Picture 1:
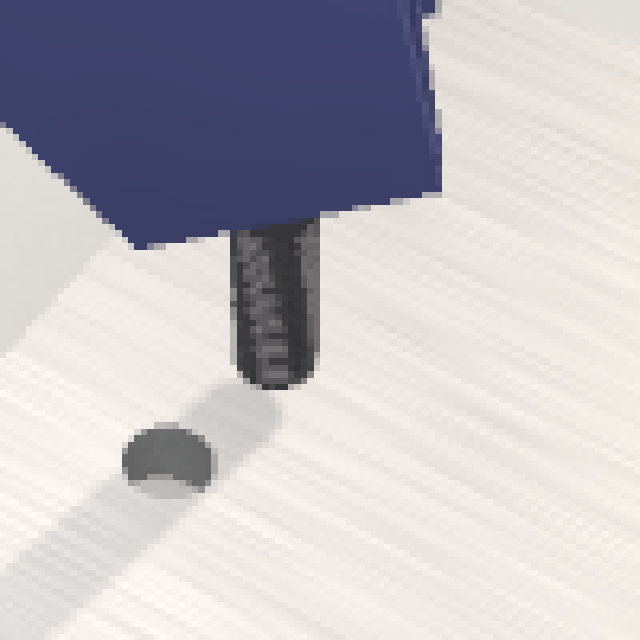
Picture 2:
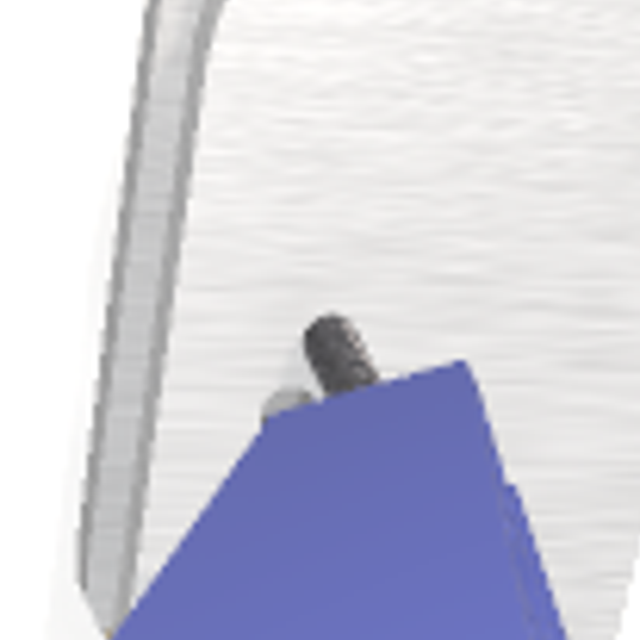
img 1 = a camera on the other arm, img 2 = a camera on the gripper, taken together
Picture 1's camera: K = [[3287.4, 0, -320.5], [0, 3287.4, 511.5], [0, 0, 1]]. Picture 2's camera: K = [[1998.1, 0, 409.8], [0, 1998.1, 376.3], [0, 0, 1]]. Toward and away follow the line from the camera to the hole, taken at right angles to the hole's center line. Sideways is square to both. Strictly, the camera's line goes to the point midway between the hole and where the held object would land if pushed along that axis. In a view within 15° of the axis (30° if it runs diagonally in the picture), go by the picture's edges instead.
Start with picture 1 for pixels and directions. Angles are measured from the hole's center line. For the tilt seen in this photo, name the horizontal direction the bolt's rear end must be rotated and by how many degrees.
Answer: Right, 6°
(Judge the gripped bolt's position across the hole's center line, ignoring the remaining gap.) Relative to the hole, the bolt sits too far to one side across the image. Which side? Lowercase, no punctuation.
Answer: right
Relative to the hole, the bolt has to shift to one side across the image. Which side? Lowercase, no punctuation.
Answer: left
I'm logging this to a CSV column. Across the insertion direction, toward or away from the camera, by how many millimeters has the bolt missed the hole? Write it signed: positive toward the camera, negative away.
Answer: -7
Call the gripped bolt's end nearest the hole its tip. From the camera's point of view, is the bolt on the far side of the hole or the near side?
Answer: The far side
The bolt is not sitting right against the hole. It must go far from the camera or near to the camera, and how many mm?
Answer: Near to the camera, by 7 mm.
